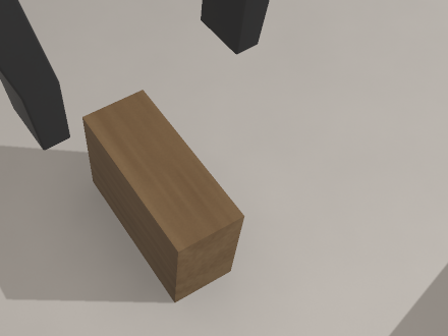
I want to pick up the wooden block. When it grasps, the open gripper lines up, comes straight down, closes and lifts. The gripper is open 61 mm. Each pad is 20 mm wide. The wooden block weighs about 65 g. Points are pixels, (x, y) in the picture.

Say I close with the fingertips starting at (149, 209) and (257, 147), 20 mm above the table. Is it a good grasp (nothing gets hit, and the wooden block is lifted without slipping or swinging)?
No.
